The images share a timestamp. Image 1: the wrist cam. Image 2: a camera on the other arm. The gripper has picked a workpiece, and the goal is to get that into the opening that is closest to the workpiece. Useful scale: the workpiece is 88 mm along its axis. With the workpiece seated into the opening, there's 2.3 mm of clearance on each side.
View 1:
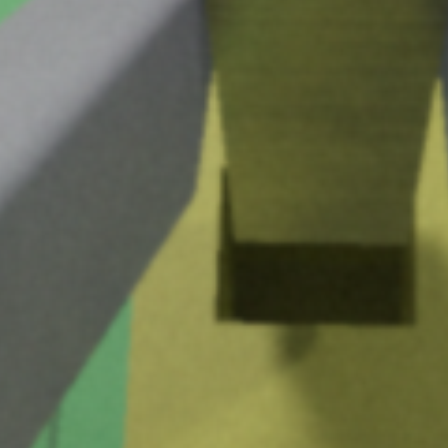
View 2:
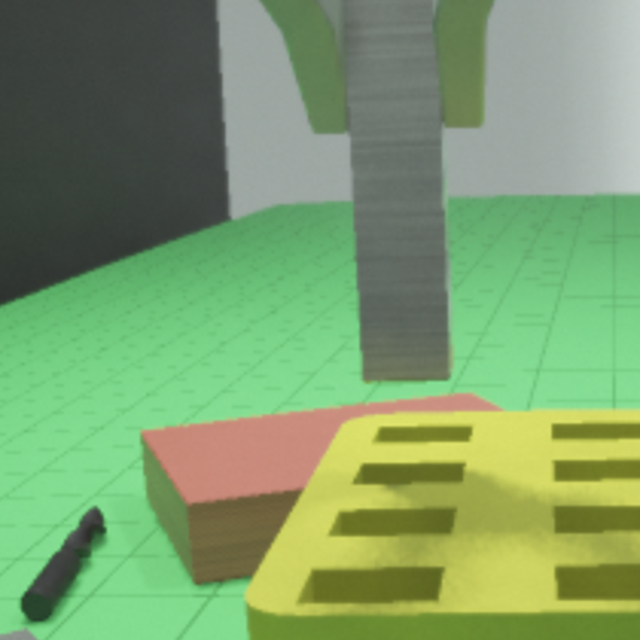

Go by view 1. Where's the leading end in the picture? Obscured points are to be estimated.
(322, 182)
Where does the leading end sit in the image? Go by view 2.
(408, 376)
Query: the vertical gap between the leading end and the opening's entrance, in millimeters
20.1
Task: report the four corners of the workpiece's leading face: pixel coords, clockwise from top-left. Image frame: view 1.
(245, 126), (401, 129), (401, 239), (242, 236)
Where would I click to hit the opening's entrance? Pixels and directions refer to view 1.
(317, 245)
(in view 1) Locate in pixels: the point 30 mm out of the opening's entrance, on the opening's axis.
(317, 174)
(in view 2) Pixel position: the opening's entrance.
(410, 472)
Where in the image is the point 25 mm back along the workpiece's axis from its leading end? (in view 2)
(403, 256)
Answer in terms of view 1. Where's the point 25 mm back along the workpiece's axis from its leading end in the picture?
(324, 112)
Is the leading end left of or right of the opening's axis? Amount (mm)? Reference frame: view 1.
0.5 mm right
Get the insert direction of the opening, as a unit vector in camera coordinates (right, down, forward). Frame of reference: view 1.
[-0.01, 0.47, 0.88]
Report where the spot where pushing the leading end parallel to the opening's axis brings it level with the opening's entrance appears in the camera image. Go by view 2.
(413, 470)
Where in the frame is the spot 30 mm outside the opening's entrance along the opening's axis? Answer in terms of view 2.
(403, 331)
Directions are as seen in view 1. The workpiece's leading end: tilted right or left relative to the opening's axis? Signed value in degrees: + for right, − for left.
0
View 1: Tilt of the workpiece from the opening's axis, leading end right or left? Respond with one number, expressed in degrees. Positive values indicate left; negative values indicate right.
0
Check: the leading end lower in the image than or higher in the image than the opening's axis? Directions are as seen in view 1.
higher
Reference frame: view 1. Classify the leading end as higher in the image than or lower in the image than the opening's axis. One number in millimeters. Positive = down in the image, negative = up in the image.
-1.9
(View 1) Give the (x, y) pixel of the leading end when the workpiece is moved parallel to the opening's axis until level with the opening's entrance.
(321, 228)
